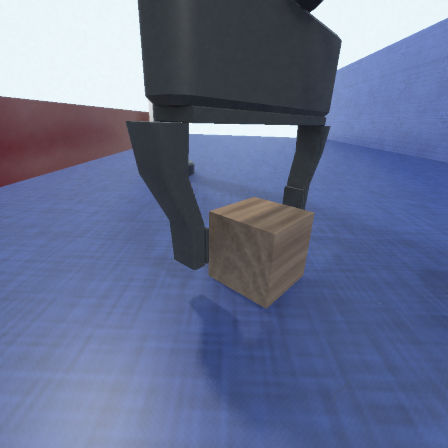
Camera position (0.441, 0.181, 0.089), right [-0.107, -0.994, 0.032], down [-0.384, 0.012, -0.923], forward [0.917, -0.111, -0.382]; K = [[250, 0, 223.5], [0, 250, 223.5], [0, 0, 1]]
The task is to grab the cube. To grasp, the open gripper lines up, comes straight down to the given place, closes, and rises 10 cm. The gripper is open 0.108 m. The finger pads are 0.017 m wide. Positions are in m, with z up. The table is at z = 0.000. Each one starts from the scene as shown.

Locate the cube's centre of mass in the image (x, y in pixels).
(259, 245)

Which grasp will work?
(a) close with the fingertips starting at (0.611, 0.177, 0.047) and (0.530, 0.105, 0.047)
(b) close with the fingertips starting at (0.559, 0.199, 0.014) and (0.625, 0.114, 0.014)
(b)

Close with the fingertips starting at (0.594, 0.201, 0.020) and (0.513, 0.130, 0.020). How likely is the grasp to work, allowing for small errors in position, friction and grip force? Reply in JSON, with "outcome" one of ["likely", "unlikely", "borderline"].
{"outcome": "borderline"}
